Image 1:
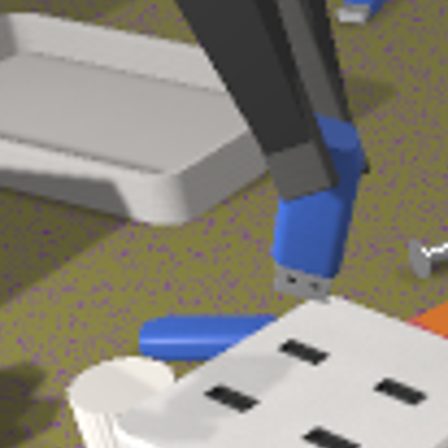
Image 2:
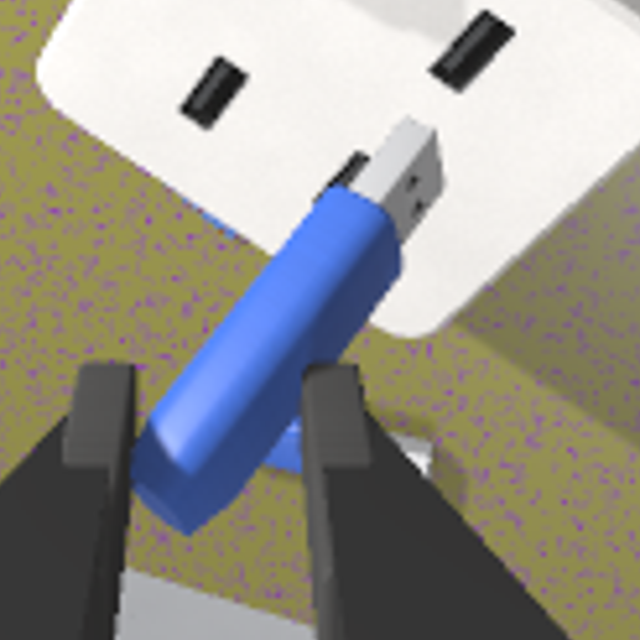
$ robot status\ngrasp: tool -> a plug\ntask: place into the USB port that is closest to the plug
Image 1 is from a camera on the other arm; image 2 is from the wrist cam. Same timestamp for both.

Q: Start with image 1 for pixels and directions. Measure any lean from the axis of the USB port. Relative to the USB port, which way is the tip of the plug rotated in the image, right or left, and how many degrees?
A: Left, 12 degrees
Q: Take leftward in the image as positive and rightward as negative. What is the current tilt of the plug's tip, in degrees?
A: 12°
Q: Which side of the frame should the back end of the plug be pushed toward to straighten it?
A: Left
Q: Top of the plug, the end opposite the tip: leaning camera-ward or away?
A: Camera-ward
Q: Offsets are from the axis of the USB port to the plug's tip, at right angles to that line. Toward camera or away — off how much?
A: 2.6 mm toward the camera.
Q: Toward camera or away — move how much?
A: 2.6 mm away from the camera.
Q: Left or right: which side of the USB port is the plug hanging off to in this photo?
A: right
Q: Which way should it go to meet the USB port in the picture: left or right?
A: Left
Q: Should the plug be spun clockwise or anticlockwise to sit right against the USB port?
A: clockwise
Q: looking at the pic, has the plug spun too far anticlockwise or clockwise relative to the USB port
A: anticlockwise
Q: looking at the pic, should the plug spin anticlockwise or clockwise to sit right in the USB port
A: clockwise
